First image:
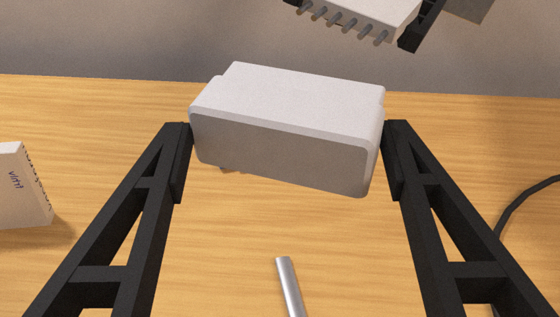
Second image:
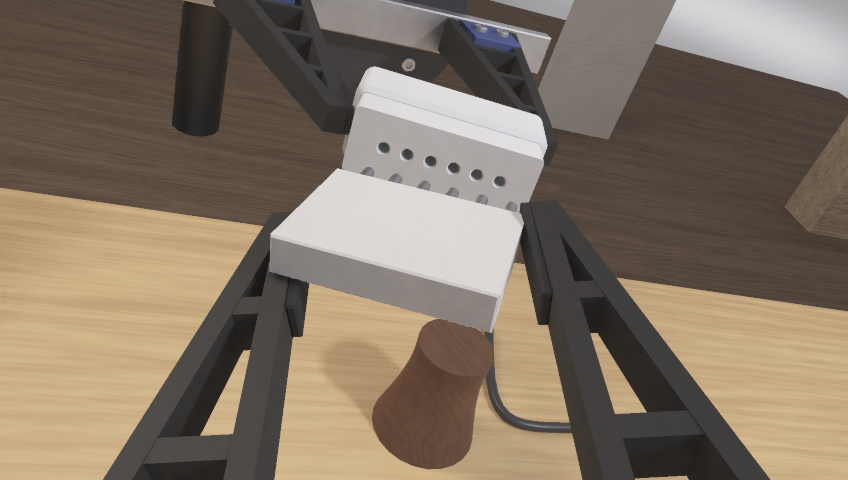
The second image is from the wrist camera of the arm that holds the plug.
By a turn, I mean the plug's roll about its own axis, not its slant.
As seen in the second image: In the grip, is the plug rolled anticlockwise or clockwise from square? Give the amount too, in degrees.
Clockwise, 10.2 degrees

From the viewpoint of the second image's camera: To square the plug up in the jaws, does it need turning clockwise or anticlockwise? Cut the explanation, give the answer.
Anticlockwise

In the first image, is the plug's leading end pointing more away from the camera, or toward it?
Toward

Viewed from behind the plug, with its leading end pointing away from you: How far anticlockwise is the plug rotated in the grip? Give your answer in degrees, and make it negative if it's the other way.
-10.2

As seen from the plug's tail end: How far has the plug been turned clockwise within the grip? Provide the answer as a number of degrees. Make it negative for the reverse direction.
+10.2
